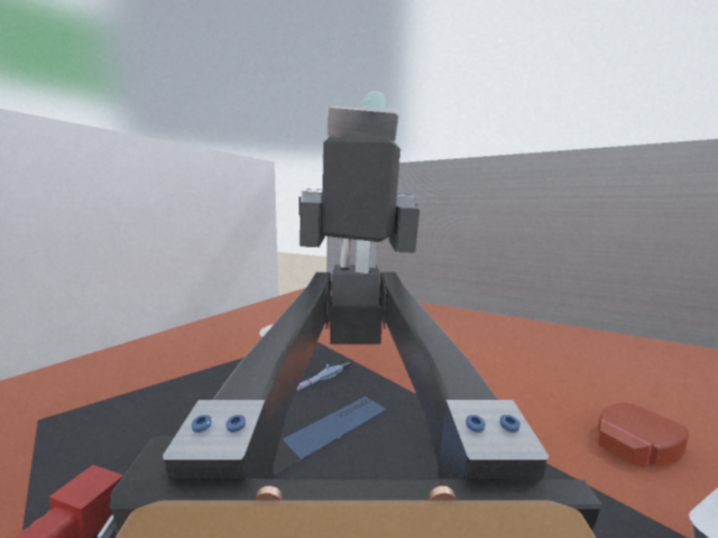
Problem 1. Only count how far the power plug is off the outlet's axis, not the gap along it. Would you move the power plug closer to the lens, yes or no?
No
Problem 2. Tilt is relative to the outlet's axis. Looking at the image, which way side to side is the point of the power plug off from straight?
Left
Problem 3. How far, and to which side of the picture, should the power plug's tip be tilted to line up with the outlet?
3° to the right
